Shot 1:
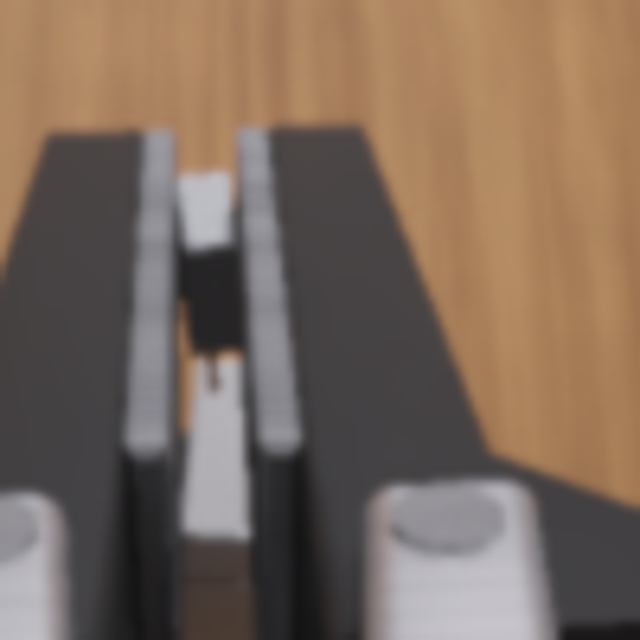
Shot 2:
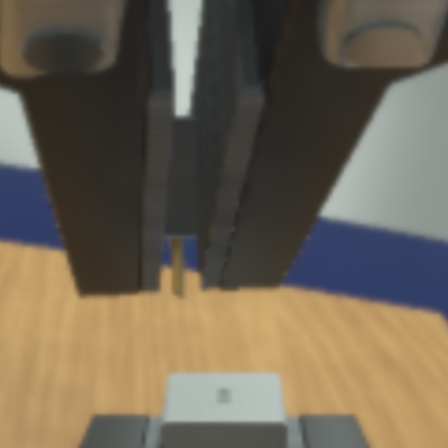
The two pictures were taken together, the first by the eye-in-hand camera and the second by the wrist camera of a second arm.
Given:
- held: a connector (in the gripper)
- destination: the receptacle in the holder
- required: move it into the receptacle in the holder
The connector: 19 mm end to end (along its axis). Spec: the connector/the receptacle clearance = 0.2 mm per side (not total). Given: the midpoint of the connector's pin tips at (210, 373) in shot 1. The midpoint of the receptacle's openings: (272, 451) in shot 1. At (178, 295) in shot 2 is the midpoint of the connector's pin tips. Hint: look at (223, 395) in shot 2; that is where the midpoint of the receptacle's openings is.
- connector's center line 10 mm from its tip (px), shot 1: (208, 292)
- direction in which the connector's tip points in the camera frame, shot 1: [-0.01, 0.64, 0.76]
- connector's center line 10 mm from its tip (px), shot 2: (175, 202)
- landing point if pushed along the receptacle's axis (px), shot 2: (180, 395)
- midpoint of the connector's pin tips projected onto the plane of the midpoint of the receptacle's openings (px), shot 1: (210, 445)
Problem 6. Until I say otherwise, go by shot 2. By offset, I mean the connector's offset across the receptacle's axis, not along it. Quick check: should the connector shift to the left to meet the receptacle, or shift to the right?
It should shift to the right.
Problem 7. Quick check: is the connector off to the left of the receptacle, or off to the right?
It's off to the left.
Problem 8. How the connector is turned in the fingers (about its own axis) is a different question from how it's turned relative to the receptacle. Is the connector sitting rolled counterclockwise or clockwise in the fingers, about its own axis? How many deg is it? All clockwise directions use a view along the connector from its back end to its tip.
Hard to tell from this view: probably between 26.0° clockwise and 13.0° counterclockwise. I'd look again from closer, or from another side.
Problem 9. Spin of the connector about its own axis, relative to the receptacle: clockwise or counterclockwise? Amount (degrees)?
Can't tell exactly from this view: somewhere between 12.0° clockwise and 28.0° counterclockwise. I'd look again from closer, or from another side.
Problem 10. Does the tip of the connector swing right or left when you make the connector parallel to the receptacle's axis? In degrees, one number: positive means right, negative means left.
-1.2
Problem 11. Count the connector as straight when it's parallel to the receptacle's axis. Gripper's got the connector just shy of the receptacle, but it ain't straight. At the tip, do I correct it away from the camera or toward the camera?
Away
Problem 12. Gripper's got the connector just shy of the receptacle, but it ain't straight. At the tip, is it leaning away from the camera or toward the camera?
Toward
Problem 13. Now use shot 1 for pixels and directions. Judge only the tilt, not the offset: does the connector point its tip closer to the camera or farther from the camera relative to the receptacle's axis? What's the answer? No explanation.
closer
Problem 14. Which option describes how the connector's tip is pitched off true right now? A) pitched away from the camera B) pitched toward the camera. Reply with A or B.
B
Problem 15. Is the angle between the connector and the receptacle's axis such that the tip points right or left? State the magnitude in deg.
1.1° right
